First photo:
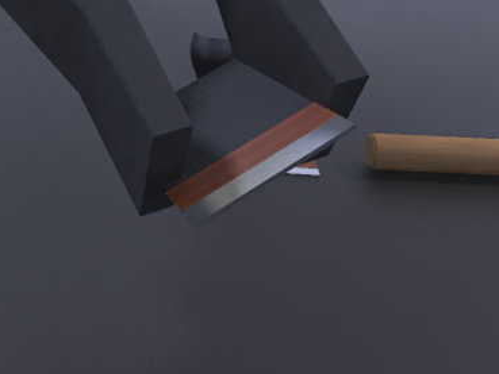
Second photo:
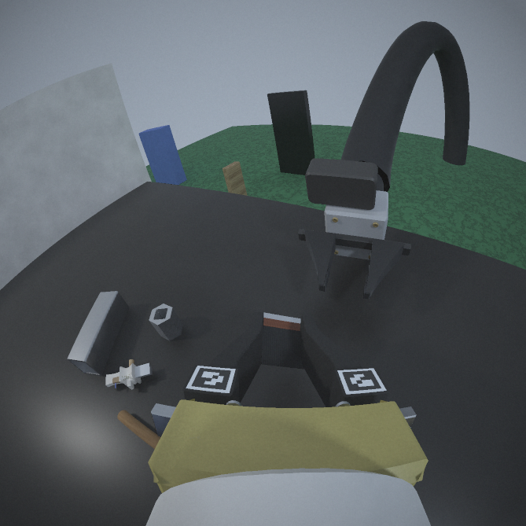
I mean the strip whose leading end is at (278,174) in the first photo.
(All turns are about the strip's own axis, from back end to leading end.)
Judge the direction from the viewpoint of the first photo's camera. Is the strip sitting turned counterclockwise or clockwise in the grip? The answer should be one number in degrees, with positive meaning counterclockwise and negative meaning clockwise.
+15
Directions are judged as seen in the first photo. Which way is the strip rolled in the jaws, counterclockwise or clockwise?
counterclockwise
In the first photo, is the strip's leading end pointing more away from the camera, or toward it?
toward
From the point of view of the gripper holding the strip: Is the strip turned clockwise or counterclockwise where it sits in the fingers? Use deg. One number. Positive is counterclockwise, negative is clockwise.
-15
